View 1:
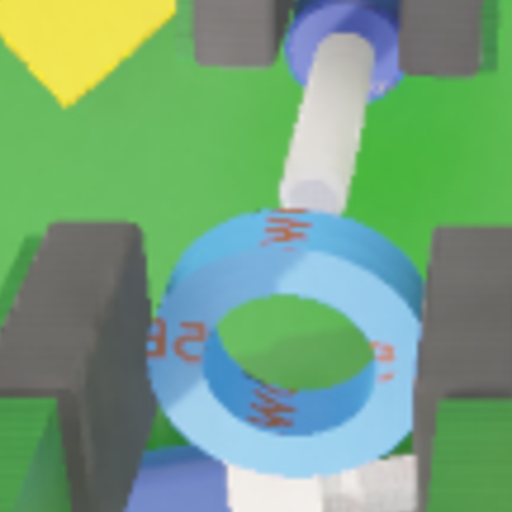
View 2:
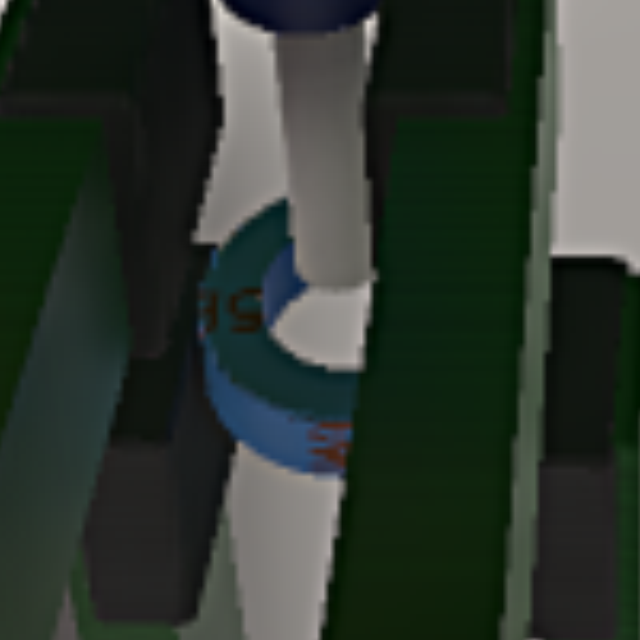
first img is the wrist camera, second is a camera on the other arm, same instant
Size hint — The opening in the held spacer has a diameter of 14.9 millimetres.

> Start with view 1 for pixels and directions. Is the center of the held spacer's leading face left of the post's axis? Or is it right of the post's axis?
Right

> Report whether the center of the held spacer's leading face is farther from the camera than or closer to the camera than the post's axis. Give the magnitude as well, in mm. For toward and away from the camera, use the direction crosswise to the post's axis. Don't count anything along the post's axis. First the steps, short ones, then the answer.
View 1: leading end at [300, 322], post at [312, 199]
View 2: leading end at [360, 290], post at [340, 267]
Let g be the gap along the axis, d the offset away from view 1's camera, and s the offset to the right in view 1
s ≈ 1.4 mm
In view 1 it looks 10.7 mm out along the axis: 0.57 g + 0.82 d - 0.01 s = 10.7
In view 2 it looks 1.9 mm out along the axis: 0.68 g - 0.74 d = 1.9
Solving: g = 9.7 mm, d = 6.3 mm
So: Farther, 6.3 mm
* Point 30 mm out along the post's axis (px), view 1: [260, 420]
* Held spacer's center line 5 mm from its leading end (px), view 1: [291, 358]
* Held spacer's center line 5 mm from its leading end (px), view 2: [363, 336]
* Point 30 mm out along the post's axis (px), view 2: [365, 539]
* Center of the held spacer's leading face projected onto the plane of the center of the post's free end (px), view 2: [352, 198]
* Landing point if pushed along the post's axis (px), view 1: [314, 258]
